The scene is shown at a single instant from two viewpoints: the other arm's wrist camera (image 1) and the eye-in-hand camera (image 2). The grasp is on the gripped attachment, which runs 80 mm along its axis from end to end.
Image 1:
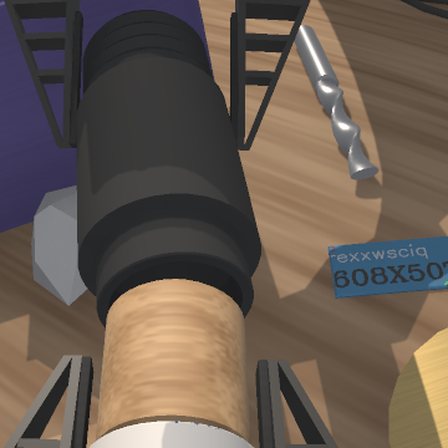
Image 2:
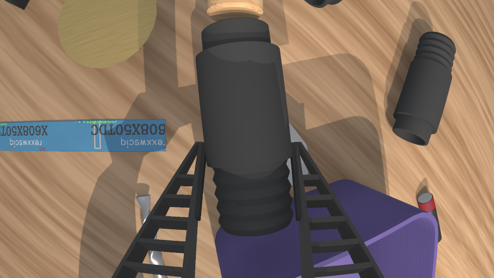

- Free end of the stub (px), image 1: [175, 319]
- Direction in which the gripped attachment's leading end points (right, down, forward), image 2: [-0.11, -0.99, -0.05]
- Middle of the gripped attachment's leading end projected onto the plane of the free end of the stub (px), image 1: [175, 330]
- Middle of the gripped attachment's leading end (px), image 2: [235, 30]

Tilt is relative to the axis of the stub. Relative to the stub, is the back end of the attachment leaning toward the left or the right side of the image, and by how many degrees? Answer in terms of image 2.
Toward the right side, 6 degrees

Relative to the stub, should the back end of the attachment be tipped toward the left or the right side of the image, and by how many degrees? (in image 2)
Toward the left side, 6 degrees
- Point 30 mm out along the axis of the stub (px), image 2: [234, 87]
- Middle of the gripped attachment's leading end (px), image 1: [175, 306]
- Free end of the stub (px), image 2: [234, 16]

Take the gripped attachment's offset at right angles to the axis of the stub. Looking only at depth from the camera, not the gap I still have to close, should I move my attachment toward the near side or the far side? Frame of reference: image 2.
Toward the near side.
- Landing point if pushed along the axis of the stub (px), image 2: [235, 18]
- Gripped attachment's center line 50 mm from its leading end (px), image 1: [153, 129]

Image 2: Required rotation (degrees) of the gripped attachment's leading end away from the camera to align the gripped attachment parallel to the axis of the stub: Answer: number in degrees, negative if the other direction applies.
-3

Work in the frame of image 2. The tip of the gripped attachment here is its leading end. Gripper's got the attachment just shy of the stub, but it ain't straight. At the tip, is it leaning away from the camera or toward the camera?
Away

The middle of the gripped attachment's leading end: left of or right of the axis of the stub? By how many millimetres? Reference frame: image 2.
Right, 0.1 mm
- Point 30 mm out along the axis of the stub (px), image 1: [177, 201]
